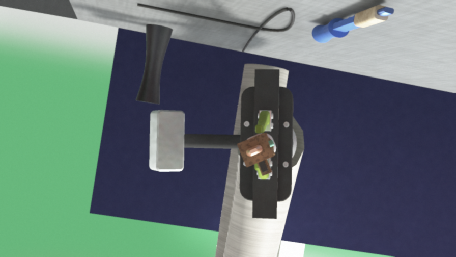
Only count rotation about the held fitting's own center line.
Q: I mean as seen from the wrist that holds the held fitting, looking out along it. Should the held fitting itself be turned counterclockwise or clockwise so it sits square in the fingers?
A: counterclockwise
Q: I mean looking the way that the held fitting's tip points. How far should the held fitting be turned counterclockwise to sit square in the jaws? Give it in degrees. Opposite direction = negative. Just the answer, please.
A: 24
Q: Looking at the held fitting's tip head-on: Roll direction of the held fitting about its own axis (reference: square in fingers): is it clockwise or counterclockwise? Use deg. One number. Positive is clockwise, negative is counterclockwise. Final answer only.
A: -24
